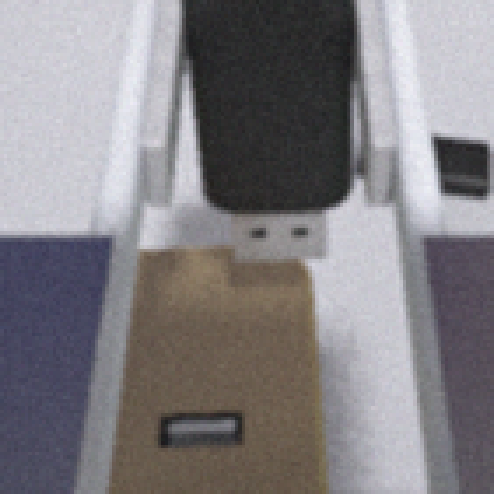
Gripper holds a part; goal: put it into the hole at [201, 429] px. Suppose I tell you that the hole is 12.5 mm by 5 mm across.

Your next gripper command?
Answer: Move the part 12 mm to the left and 4 mm toward the viewer. Then slide it straight in.
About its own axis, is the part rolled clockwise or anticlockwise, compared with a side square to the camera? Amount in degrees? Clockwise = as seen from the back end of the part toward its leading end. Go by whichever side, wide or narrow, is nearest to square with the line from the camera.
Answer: 2 degrees clockwise
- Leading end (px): (280, 246)
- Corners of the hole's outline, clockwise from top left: (159, 414), (244, 411), (244, 445), (157, 449)
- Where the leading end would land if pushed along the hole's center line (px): (284, 397)
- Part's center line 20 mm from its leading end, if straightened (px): (278, 139)
